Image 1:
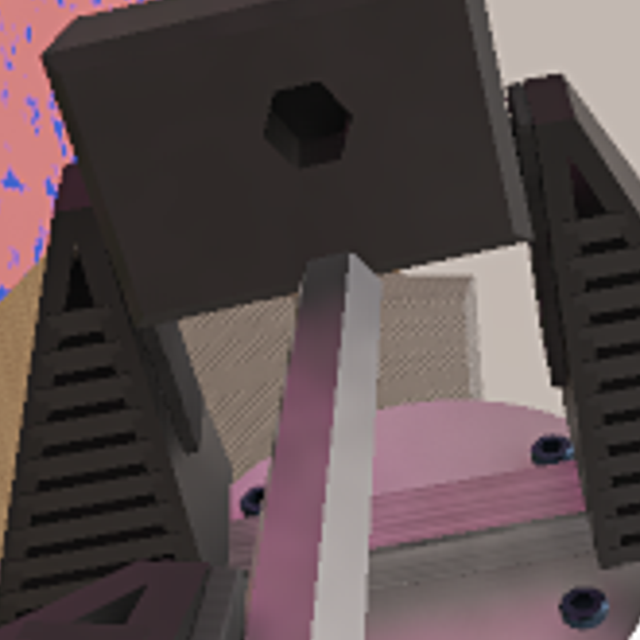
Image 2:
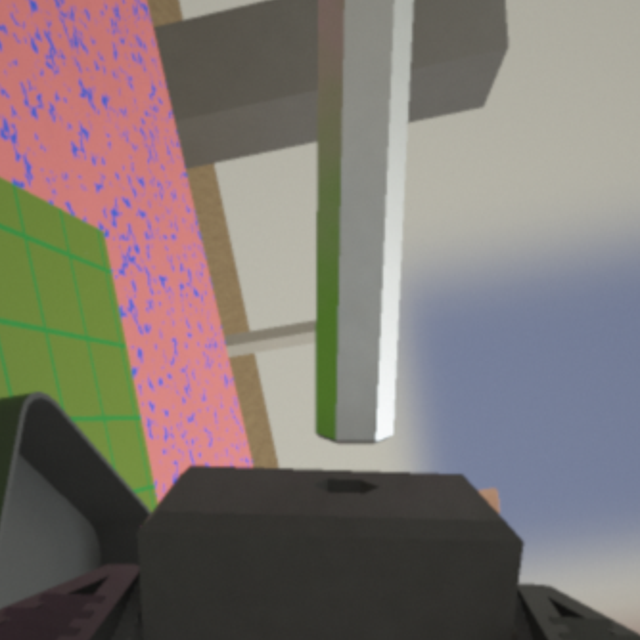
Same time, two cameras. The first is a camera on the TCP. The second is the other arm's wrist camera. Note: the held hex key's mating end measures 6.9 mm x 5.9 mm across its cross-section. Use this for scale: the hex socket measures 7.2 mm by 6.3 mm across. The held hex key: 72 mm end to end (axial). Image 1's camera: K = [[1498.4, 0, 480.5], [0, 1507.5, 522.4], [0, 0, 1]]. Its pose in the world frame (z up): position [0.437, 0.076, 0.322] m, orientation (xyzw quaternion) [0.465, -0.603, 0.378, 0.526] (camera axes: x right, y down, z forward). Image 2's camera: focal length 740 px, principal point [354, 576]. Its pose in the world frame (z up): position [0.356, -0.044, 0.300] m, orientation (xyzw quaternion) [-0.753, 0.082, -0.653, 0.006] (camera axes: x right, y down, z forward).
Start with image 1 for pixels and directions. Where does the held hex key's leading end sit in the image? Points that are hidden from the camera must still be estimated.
[339, 289]
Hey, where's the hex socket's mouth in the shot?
[307, 126]
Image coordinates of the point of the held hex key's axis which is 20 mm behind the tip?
[326, 407]
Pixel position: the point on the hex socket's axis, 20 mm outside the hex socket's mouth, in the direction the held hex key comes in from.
[292, 204]
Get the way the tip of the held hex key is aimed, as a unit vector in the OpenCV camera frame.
[-0.04, -0.52, 0.85]
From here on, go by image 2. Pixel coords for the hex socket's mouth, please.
[345, 485]
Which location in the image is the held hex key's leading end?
[353, 438]
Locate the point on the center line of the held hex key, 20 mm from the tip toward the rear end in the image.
[360, 182]
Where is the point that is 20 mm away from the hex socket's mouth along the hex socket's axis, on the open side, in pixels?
[354, 282]
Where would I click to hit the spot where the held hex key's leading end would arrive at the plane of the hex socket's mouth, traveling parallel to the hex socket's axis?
[350, 513]
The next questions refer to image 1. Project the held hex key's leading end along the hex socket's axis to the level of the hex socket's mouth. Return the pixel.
[342, 259]
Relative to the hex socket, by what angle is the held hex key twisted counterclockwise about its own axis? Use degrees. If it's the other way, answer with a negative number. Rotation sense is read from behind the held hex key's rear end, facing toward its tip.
0.9
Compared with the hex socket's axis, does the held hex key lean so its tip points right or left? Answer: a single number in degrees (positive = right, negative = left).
0.3
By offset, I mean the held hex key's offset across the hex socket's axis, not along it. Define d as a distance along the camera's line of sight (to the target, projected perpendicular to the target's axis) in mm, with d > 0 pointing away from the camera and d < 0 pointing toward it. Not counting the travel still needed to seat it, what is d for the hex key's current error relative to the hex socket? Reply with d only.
10
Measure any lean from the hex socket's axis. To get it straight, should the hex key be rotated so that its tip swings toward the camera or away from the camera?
Away from the camera
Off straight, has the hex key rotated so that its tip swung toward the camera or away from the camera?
Toward the camera
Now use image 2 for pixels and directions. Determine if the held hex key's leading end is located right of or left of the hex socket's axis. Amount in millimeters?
1 mm right
